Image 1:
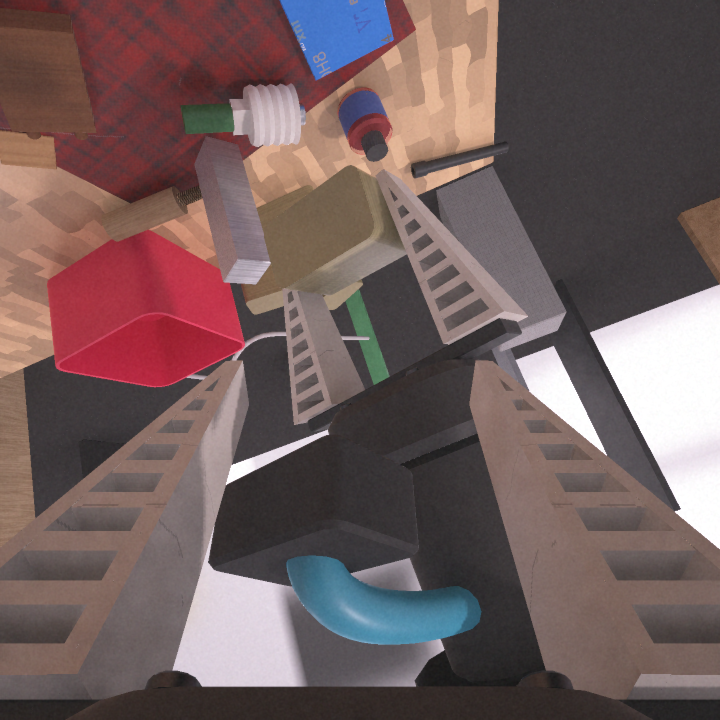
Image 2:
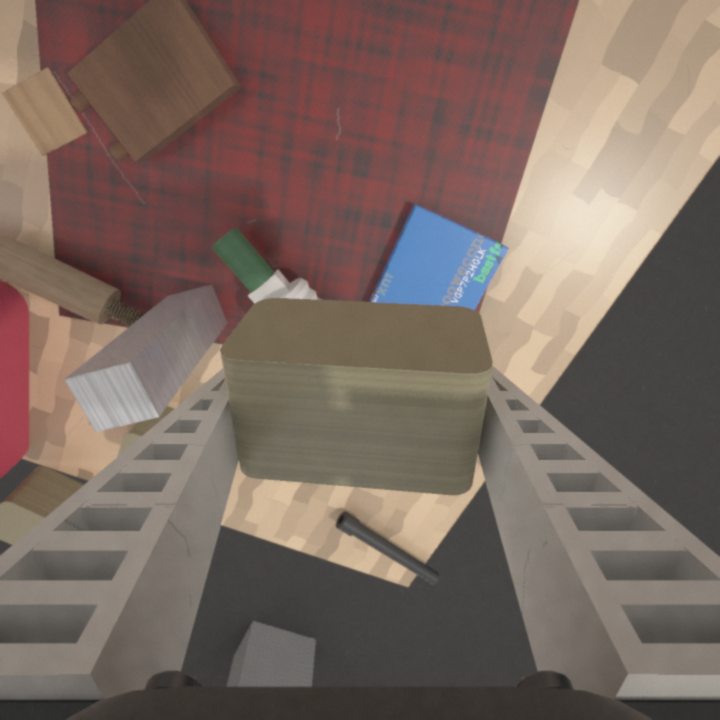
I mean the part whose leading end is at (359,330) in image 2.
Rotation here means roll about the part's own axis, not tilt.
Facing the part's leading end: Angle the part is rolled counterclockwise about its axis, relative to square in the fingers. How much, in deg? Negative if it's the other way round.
-7
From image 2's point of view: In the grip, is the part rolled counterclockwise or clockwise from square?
Clockwise
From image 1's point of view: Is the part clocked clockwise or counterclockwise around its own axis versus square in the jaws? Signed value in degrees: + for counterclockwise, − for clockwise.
-7
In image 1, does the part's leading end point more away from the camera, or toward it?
Toward
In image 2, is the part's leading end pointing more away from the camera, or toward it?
Toward
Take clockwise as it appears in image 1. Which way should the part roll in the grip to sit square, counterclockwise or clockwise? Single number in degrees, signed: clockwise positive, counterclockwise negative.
-7
